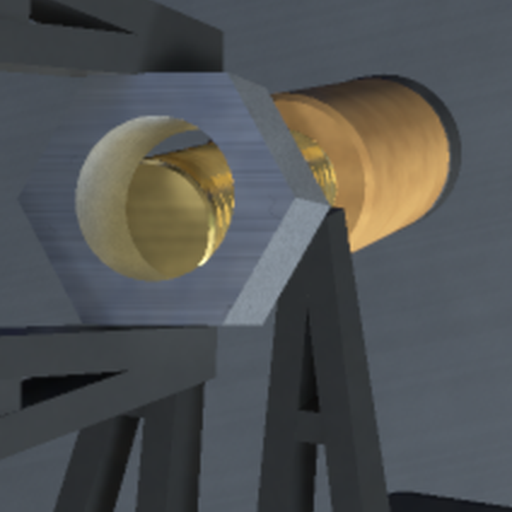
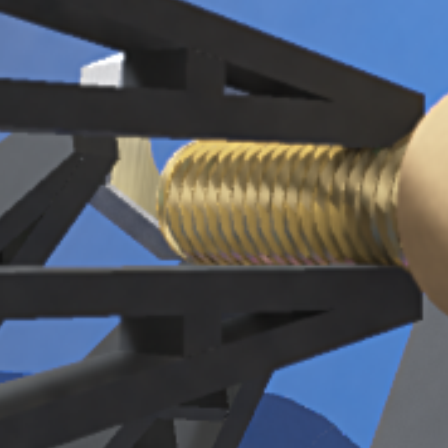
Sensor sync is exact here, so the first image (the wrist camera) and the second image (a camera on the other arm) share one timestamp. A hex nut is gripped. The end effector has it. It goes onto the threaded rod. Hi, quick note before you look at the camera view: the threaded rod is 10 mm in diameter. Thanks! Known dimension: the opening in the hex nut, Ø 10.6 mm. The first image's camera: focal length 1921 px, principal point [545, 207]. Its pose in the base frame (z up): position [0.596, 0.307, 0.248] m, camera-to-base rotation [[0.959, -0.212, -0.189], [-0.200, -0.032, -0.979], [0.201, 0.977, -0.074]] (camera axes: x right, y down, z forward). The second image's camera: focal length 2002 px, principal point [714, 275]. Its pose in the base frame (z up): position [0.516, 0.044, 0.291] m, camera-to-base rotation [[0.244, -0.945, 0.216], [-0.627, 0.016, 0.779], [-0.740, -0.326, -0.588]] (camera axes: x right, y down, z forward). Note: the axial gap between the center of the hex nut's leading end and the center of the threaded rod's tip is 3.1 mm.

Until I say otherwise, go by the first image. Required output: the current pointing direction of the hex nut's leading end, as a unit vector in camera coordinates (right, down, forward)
[0.16, 0.06, 0.99]

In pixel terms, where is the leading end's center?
[199, 206]

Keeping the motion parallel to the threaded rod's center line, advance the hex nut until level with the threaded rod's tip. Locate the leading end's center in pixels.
[215, 201]

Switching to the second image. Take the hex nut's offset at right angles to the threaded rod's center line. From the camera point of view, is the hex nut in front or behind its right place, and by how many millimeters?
Behind, 3 mm

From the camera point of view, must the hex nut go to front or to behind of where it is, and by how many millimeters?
To front, 3 mm

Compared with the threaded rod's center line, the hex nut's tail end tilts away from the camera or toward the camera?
Away

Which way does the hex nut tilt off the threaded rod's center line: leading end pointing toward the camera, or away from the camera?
Toward

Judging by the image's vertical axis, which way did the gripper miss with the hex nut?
Up

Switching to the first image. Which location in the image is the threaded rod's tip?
[147, 228]

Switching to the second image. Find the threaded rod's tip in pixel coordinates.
[211, 202]

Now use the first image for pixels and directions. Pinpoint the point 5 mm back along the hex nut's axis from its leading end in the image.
[173, 201]

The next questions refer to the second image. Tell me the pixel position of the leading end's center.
[218, 140]

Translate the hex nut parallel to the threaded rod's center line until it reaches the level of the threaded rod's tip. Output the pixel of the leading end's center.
[241, 139]

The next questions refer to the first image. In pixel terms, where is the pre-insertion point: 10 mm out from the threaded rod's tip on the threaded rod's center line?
[90, 246]

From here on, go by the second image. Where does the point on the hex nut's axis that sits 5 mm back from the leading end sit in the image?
[192, 142]

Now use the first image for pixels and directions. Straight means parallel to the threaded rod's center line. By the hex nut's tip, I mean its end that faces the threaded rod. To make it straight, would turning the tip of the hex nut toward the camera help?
Yes

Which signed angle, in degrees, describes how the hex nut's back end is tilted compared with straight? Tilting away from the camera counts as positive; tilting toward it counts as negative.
-3°
